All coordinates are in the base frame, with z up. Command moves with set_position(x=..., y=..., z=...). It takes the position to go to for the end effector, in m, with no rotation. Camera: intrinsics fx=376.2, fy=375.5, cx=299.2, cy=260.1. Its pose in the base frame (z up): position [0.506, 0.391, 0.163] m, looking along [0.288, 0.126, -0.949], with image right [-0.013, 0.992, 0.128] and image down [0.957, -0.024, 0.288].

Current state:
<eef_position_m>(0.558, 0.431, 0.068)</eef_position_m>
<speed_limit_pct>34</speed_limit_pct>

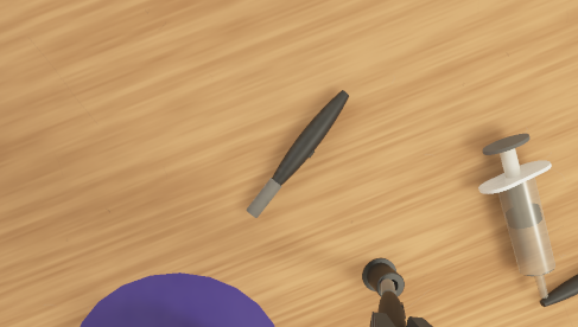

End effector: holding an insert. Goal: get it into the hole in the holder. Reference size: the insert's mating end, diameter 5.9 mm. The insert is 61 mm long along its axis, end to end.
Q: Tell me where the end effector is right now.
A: (0.558, 0.431, 0.068)
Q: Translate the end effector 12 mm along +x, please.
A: set_position(x=0.570, y=0.431, z=0.068)
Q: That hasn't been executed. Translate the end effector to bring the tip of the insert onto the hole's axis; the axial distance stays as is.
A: set_position(x=0.560, y=0.434, z=0.068)
